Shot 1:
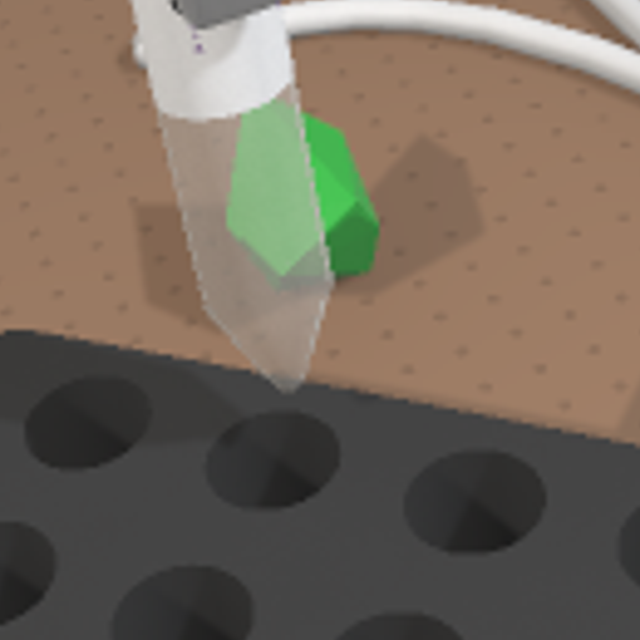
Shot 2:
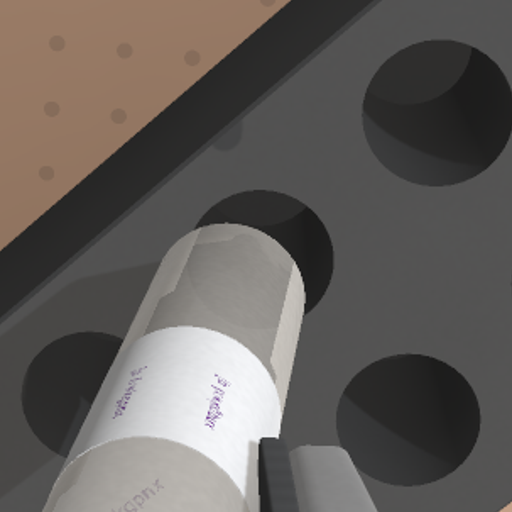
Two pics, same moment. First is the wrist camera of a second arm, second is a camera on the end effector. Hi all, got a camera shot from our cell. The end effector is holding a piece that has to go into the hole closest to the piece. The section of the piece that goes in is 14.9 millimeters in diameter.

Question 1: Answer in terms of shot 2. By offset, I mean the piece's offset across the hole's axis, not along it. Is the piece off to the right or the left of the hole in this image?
The left
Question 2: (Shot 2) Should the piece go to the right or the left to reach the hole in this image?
The right
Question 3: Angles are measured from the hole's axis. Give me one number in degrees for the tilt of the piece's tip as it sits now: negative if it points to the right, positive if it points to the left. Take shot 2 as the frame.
-6°
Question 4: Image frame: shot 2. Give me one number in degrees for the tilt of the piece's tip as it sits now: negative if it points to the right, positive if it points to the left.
-6°
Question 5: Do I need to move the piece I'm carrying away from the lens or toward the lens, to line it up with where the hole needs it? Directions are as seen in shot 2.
I need to move it away from the lens.
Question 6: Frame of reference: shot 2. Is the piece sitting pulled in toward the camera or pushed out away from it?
Pulled in toward the camera, 4 mm.
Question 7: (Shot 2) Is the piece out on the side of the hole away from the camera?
No
